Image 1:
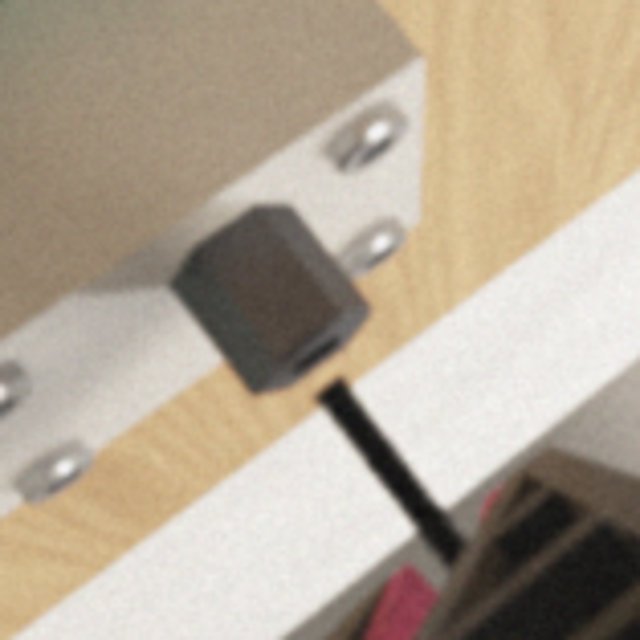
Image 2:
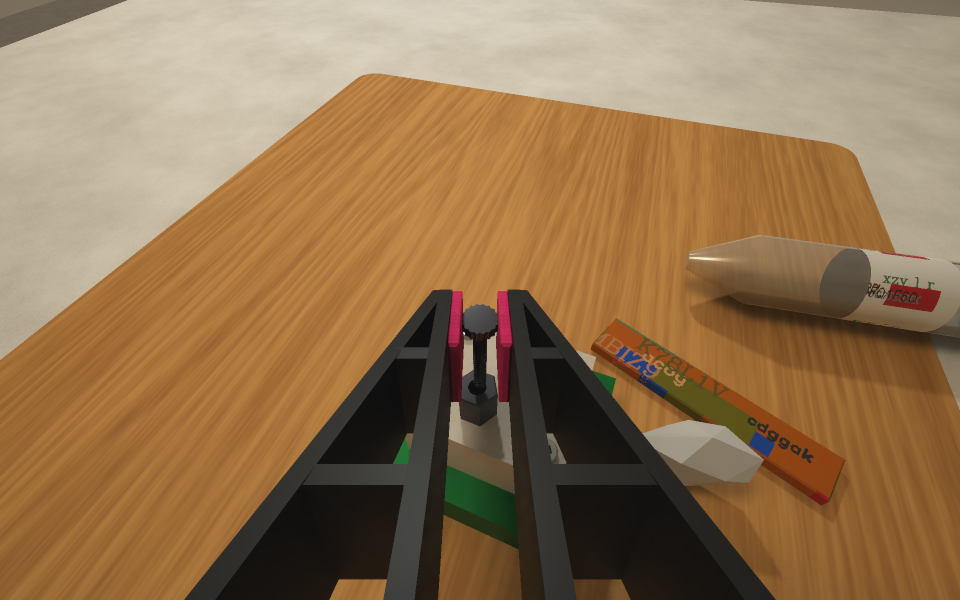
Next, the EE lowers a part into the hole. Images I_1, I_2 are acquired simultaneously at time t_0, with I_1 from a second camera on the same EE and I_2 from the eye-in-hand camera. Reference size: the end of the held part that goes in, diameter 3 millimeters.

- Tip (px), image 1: (327, 386)
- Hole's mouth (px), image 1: (316, 355)
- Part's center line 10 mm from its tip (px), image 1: (414, 499)
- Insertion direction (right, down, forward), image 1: [-0.63, -0.76, 0.17]
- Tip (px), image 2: (479, 382)
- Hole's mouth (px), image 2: (477, 387)
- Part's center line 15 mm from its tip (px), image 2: (479, 346)
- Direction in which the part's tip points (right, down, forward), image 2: [0.00, 0.65, 0.76]
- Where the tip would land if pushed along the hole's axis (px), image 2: (479, 387)
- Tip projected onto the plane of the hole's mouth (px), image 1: (308, 361)
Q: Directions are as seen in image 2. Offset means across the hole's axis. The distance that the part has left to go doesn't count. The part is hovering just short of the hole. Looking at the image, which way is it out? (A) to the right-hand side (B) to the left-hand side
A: A
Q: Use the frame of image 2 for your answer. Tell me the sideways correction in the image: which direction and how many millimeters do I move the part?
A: Left, 1 mm
